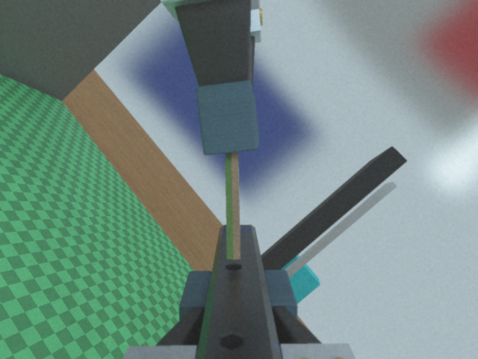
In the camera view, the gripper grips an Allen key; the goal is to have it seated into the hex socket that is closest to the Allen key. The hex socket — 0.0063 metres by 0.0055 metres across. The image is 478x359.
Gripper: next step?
Tilt the Allen key's rear end 12° toward the viewer, pivoting on its tip. Turn it 2° anticlockwise, as seen from its rear end. Then slide it straight in.

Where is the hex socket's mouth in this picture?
[233, 266]

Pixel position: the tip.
[233, 259]

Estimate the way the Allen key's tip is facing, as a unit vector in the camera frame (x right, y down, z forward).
[0.02, 1.00, -0.07]

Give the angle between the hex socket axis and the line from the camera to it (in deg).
67

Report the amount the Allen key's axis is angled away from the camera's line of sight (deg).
80

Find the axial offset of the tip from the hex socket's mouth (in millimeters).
3.0

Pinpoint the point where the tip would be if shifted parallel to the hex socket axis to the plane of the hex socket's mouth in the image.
[233, 266]

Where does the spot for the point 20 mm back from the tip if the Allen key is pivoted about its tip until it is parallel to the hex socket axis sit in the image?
[233, 207]
